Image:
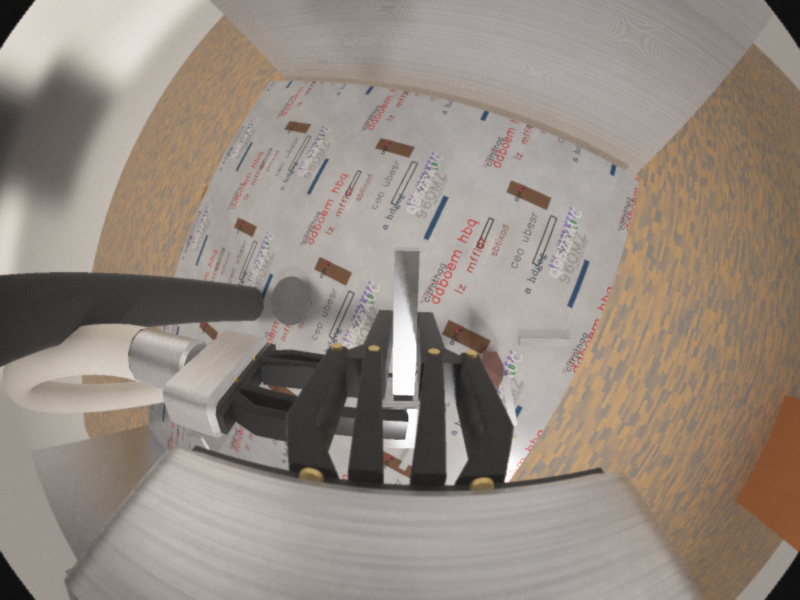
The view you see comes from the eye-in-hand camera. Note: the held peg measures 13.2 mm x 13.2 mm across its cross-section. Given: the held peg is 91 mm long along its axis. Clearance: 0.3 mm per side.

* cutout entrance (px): (403,394)
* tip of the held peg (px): (403,388)
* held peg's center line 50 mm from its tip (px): (405,318)
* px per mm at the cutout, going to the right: 1.4
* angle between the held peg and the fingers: 87 deg
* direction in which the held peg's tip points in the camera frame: [-0.02, 0.95, 0.32]
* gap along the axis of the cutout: 14.9 mm
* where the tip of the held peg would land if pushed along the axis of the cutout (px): (402,405)
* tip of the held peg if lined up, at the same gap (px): (403,377)
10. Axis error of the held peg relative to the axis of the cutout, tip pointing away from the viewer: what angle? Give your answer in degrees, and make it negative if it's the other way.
0
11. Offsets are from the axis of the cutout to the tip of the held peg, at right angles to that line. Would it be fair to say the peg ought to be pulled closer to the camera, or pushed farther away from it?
pushed
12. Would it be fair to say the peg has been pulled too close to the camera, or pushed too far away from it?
pulled
